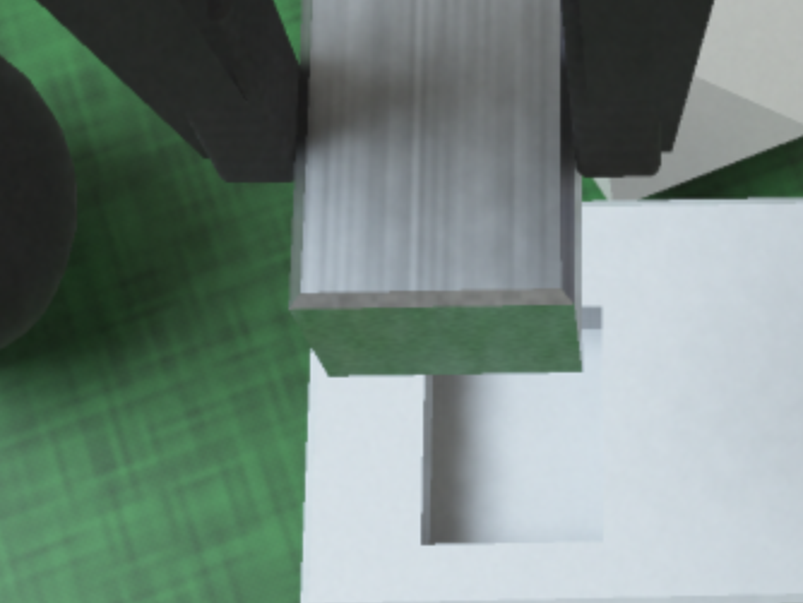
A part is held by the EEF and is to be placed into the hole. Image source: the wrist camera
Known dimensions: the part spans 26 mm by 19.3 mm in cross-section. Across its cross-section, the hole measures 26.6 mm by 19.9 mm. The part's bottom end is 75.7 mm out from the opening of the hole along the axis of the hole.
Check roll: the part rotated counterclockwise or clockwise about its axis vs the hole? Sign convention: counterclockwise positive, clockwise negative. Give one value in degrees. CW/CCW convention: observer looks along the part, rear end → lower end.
0

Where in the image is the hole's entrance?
(513, 422)

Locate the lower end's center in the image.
(459, 215)

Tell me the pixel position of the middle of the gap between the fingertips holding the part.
(441, 129)

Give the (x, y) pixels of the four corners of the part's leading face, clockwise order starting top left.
(352, 74), (570, 71), (571, 363), (342, 367)

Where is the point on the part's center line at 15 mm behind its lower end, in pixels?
(442, 153)

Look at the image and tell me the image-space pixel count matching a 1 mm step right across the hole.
9.0

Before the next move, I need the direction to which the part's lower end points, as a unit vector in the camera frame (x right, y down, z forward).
[-0.02, 0.35, 0.94]

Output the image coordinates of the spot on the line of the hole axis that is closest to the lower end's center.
(458, 215)

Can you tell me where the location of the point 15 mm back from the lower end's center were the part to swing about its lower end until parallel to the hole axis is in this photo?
(442, 152)

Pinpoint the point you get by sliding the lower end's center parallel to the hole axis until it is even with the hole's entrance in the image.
(513, 423)
